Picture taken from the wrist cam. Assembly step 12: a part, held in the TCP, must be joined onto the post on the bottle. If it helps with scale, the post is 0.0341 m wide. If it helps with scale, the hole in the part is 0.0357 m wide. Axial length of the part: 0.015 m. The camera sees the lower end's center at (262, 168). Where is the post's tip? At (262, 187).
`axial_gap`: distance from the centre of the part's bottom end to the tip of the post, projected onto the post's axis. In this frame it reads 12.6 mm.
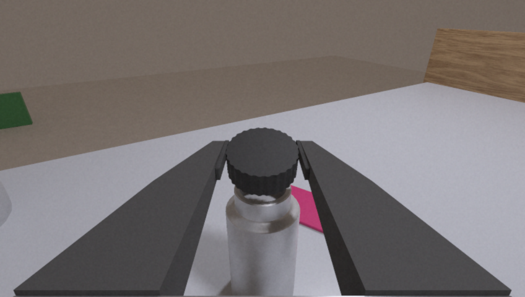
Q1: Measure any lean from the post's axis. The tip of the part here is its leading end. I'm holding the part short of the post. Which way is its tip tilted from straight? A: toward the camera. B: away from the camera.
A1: B
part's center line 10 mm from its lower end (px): (262, 156)
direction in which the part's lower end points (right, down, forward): [-0.01, 0.75, 0.66]
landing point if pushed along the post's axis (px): (262, 187)
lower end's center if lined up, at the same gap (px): (262, 168)
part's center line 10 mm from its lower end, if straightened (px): (262, 153)
